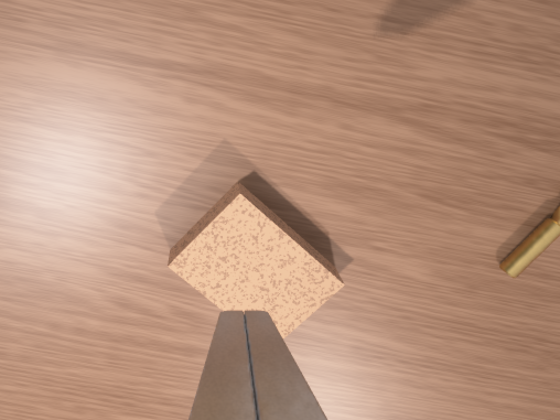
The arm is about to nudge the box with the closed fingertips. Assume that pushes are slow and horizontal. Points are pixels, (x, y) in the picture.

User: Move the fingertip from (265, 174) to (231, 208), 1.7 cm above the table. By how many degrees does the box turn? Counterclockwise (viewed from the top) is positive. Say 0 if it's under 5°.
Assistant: 15
